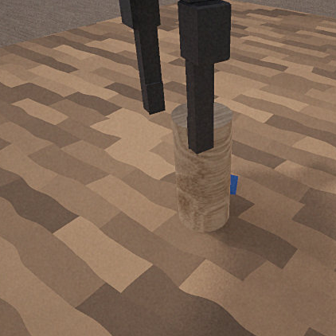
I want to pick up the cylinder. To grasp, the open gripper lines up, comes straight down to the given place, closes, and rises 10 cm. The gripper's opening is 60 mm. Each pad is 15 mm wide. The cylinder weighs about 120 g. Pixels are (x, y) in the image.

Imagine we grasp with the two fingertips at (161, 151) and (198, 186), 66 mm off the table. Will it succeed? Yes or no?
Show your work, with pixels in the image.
Way in: clear.
The fingers overlap it by 42 mm from their tips.
They meet a corner or a slope.
That's too steep for friction to hold.
Answer: No
